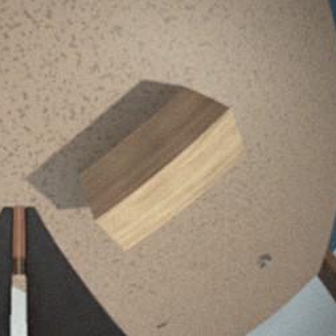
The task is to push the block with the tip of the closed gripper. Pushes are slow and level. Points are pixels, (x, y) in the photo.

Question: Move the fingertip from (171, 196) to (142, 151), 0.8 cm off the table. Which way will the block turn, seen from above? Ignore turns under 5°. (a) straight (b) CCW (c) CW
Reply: c
